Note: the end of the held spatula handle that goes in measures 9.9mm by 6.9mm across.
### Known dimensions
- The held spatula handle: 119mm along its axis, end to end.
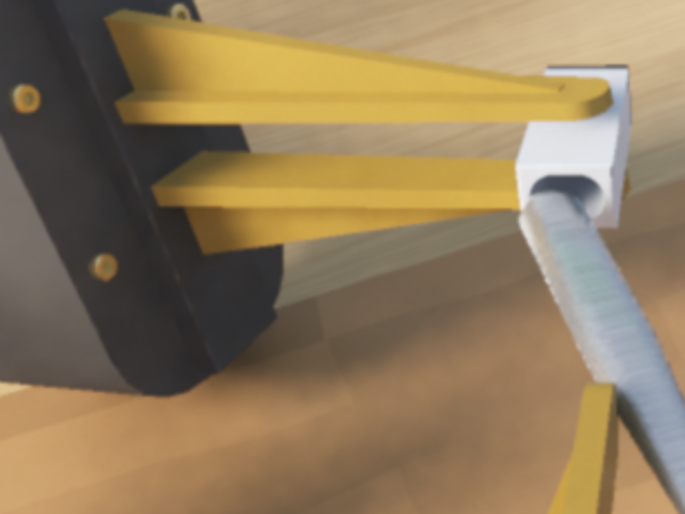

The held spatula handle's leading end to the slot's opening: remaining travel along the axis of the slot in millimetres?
1 mm

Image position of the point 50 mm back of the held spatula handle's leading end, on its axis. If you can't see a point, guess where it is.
(648, 400)

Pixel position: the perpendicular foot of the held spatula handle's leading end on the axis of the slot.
(566, 202)

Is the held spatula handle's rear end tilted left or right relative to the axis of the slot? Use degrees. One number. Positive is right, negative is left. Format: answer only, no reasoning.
21

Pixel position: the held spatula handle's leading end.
(545, 203)

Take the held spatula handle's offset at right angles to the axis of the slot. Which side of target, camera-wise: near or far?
Far.

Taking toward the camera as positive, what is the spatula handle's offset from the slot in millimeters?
-1 mm

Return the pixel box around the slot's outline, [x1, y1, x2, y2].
[528, 173, 605, 222]

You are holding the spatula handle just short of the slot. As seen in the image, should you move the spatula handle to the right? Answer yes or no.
Yes

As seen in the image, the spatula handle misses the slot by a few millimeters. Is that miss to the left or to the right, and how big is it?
To the left, 3 mm

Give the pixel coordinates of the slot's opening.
(567, 198)

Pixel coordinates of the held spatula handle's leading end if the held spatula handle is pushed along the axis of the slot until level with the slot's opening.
(546, 199)
